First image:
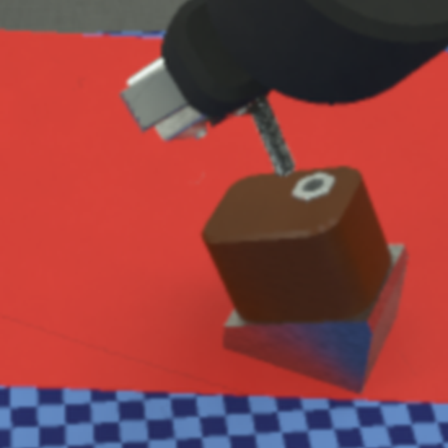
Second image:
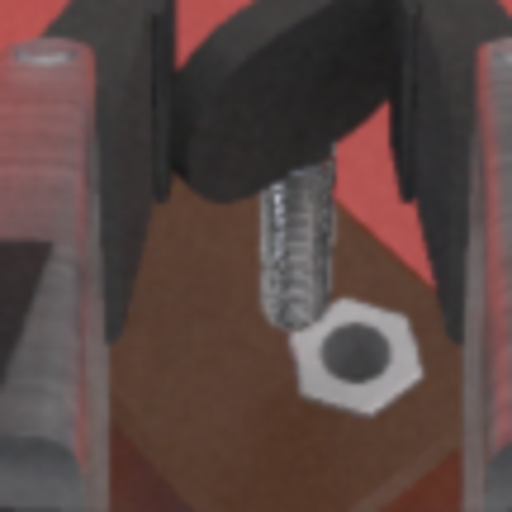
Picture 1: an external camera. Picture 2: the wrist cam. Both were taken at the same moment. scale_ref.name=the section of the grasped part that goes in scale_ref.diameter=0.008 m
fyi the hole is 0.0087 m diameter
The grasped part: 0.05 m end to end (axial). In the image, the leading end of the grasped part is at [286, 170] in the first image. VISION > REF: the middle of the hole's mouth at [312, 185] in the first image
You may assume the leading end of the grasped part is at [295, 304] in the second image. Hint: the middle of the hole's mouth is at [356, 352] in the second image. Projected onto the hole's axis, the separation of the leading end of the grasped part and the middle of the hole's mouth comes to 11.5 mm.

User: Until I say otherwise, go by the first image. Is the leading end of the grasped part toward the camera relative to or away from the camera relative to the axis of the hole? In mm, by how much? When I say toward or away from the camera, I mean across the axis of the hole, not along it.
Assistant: Toward, 3 mm
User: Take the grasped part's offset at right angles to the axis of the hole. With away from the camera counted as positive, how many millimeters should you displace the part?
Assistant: 3 mm
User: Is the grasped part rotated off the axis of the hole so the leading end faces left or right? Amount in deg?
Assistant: 0°
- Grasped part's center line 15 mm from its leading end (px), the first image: [271, 136]
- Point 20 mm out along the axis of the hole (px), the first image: [294, 140]
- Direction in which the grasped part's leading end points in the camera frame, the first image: [0.36, 0.77, 0.53]
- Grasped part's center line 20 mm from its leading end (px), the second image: [297, 201]
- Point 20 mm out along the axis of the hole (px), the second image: [364, 260]
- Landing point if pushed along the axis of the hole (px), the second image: [294, 355]
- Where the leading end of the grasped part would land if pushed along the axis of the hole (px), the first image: [296, 195]
